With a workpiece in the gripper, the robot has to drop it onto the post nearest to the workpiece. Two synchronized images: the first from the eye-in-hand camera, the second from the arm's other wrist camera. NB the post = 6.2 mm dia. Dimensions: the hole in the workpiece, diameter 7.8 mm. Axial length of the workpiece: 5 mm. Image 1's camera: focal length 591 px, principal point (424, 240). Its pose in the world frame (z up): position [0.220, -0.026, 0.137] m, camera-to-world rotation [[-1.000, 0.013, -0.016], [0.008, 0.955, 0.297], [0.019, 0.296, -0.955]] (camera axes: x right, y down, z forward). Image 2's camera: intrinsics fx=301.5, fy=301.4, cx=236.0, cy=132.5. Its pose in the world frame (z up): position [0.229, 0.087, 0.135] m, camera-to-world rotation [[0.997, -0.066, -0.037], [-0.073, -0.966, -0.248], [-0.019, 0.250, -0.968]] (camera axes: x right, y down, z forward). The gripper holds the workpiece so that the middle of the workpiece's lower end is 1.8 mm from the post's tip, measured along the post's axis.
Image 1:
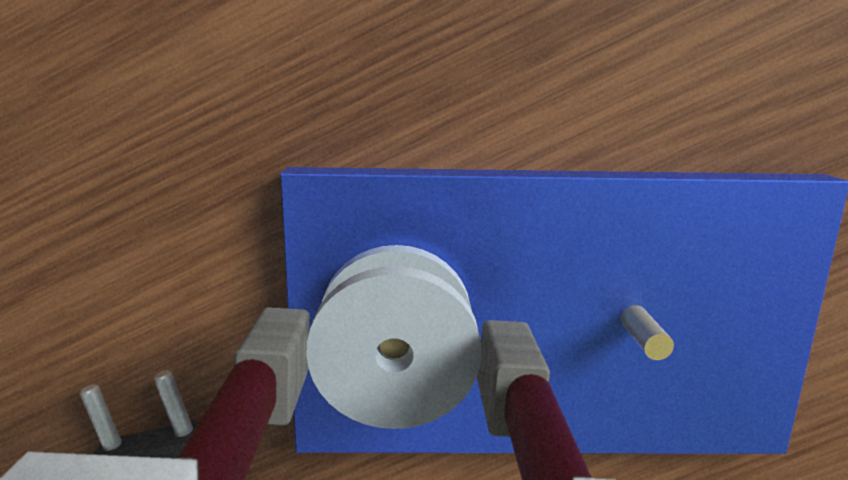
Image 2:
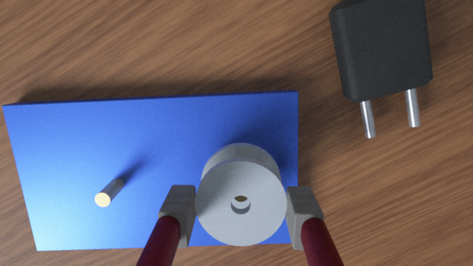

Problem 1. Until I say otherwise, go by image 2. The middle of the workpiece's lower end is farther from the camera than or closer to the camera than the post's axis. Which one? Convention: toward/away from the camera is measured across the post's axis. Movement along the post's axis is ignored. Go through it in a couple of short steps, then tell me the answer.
Image 2: leading end at (240, 199), post at (241, 195)
Image 1: leading end at (395, 344), post at (394, 345)
Let g be the gap along the axis, d the offset away from image 2's camera, and s the offset to the right in image 2
s ≈ 0.0 mm
In image 2 it looks 1.9 mm out along the axis: 0.44 g + 0.9 d = 1.9
In image 1 it looks -0.3 mm out along the axis: 0.46 g - 0.89 d = -0.3
Solving: g = 1.8 mm, d = 1.2 mm
=> Farther
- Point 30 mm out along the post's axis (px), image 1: (389, 430)
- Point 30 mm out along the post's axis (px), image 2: (240, 238)
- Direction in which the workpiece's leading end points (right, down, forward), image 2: [0.02, -0.22, 0.98]
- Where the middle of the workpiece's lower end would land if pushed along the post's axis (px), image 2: (240, 197)
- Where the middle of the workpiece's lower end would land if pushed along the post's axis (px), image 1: (395, 340)
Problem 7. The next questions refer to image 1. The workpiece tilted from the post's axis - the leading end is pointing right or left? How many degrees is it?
0°
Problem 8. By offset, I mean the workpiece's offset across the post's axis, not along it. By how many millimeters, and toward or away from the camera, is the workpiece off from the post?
1.2 mm toward the camera.
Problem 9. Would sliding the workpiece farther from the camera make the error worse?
No
